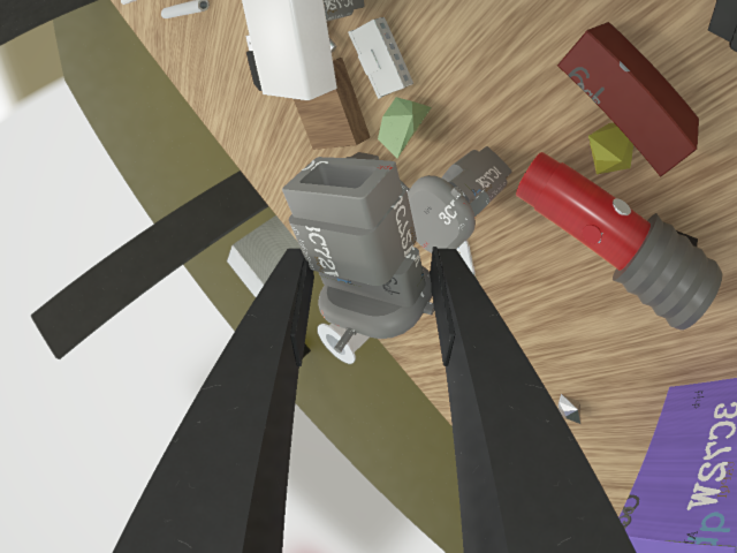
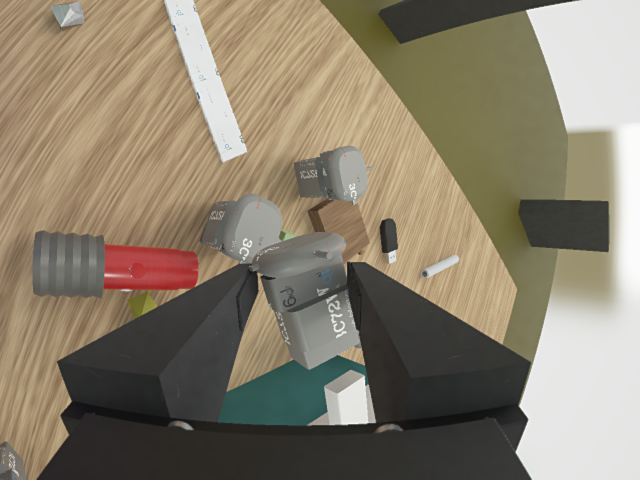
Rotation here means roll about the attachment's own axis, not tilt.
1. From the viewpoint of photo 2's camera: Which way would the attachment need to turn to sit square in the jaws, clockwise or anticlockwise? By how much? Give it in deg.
Clockwise, 30°
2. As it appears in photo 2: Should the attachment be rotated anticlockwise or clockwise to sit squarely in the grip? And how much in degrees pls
Clockwise, 30°
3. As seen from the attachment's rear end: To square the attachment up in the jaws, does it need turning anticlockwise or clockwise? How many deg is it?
Clockwise, 30°
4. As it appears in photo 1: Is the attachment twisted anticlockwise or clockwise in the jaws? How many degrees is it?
Clockwise, 30°
